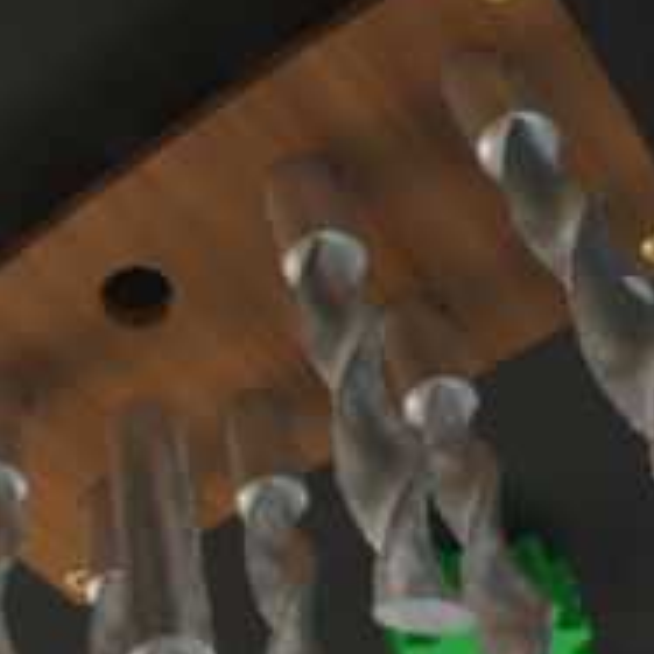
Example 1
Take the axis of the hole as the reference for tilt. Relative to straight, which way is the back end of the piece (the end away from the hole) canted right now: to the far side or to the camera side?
Camera side

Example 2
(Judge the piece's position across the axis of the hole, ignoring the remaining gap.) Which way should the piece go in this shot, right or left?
It should go right.

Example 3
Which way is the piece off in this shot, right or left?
It's off to the left.

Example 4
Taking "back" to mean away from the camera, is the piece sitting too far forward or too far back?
too far back

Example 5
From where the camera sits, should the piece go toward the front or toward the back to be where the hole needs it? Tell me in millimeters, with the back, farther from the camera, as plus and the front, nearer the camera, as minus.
-11.2 mm
